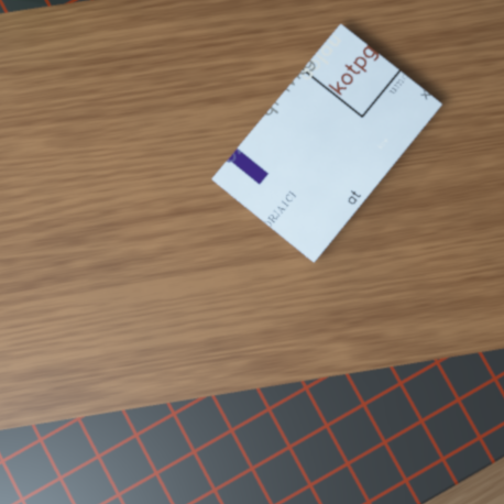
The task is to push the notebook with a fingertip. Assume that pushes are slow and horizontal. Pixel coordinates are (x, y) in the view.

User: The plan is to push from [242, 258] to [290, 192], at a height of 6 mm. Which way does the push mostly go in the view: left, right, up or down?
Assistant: up

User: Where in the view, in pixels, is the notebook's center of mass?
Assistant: [327, 142]

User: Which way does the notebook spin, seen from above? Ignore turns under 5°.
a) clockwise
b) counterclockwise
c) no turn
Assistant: c
